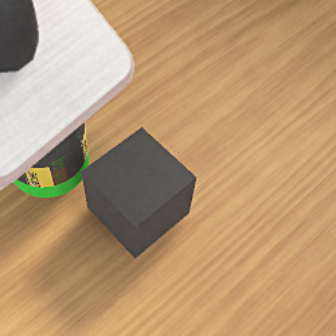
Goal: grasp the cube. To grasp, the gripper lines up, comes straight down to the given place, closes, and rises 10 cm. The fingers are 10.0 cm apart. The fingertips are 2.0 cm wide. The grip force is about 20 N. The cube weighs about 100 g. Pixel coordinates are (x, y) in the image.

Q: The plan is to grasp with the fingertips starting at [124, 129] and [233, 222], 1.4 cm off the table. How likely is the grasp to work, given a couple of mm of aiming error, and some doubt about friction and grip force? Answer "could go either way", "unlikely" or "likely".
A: could go either way
